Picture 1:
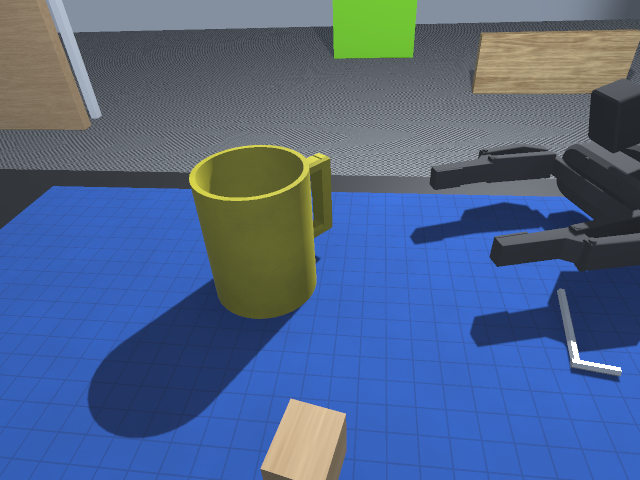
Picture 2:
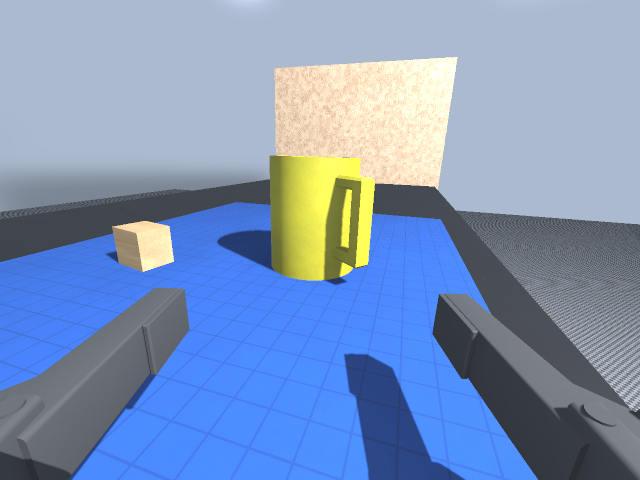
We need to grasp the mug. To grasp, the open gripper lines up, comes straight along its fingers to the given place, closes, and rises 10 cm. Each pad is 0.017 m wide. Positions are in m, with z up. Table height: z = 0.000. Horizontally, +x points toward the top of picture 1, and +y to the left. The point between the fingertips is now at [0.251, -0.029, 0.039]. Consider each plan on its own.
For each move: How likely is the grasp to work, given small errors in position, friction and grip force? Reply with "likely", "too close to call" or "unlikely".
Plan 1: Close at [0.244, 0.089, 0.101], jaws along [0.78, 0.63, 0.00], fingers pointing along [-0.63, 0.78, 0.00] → unlikely
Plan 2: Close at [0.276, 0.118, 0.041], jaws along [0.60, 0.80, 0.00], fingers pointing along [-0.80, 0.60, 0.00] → unlikely
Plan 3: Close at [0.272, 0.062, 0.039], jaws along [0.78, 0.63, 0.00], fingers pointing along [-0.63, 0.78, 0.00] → unlikely
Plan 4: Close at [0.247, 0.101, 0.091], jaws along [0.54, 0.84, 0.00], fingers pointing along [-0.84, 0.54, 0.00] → unlikely
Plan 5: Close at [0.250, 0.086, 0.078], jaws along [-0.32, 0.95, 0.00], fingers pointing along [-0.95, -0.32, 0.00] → unlikely
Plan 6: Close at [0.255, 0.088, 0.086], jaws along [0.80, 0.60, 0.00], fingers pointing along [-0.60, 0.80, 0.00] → too close to call
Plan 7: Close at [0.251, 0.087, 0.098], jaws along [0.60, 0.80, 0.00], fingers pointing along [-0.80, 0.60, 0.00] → unlikely
